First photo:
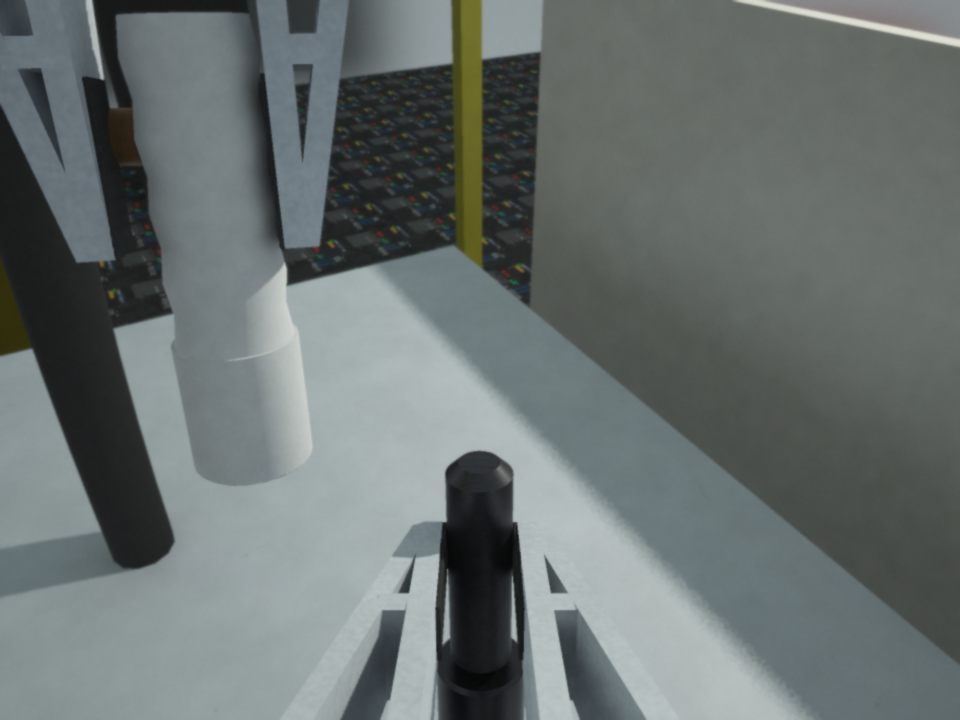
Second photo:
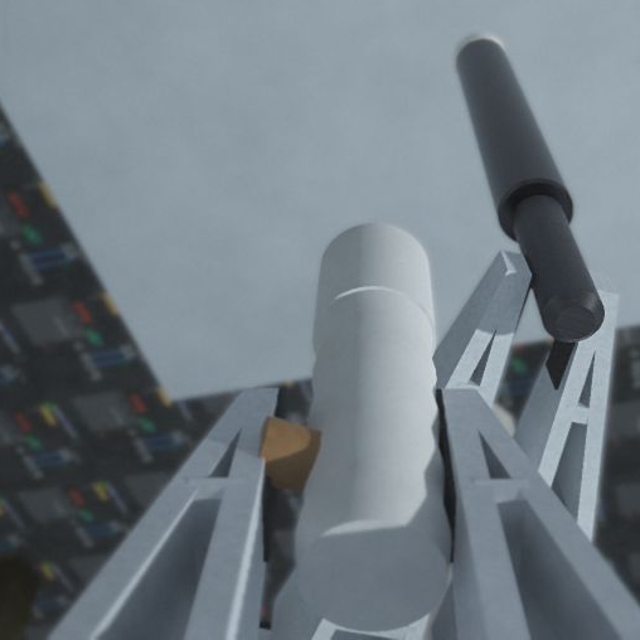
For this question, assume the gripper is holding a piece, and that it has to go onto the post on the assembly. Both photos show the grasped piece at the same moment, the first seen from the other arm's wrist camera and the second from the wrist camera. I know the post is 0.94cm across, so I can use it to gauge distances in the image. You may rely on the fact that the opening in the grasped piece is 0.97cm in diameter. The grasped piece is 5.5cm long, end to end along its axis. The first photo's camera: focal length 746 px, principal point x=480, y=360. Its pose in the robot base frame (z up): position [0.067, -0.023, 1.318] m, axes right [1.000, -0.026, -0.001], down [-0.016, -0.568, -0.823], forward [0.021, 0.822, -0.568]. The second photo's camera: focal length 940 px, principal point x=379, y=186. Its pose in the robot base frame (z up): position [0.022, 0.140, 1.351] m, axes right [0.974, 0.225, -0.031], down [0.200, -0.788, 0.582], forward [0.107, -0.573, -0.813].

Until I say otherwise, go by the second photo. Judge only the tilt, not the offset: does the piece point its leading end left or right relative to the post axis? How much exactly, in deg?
0°
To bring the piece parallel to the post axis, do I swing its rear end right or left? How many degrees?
0°
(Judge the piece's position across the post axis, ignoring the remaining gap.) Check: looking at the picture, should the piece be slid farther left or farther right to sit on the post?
Farther right
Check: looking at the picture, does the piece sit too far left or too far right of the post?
Too far left
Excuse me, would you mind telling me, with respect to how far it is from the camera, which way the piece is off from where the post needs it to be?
Too near the camera
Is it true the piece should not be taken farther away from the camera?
No
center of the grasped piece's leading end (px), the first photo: x=254, y=455
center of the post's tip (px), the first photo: x=479, y=461
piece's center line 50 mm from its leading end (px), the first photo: x=191, y=63
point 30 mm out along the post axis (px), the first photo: x=477, y=245
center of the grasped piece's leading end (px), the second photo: x=374, y=270
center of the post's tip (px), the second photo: x=575, y=322
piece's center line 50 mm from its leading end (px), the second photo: x=372, y=536
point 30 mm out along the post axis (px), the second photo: x=626, y=464
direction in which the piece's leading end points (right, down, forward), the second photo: [0.00, -0.41, 0.91]
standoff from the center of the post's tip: 0.3 mm
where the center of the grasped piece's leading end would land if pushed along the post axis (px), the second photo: x=374, y=269
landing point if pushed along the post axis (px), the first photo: x=255, y=457
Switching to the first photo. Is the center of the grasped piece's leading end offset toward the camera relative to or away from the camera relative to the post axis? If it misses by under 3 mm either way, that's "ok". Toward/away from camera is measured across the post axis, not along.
away
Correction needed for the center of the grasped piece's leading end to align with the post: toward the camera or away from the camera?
toward
